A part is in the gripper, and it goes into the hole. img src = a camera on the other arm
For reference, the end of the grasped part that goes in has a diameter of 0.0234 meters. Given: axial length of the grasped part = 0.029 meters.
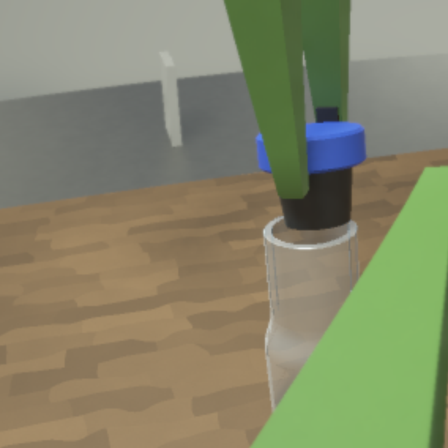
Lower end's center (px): (318, 221)
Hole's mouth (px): (310, 228)
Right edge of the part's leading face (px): (351, 218)
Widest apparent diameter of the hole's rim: 79 px
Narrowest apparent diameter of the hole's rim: 31 px
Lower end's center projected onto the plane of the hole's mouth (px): (318, 227)
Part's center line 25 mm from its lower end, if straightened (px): (314, 144)

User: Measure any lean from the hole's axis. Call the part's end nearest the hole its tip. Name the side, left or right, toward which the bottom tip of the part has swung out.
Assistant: right

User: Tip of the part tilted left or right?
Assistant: Right

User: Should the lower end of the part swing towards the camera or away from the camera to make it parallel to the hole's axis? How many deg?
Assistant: Away, 9.3°

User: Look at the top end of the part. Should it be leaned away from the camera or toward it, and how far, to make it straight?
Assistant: Toward the camera, 9.3 degrees

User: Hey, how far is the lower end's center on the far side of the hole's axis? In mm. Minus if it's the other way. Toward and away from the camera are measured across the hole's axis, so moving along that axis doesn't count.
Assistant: 0.3
